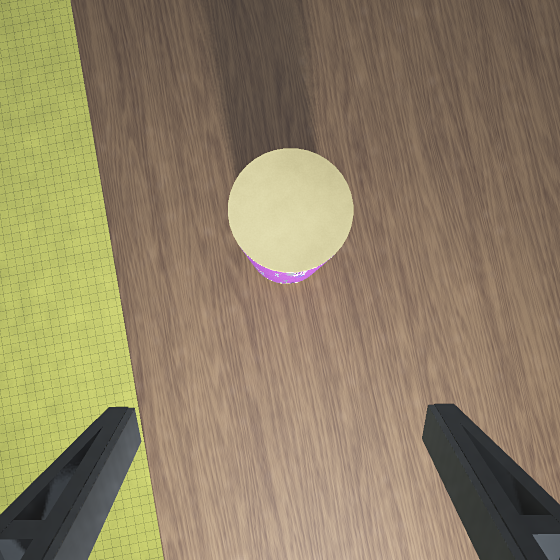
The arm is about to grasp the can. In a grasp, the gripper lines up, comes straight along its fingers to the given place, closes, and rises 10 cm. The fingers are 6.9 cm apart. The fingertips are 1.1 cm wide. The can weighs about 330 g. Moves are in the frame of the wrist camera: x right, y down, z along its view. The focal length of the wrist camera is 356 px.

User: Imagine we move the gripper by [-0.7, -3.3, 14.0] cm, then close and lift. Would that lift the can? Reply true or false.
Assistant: false
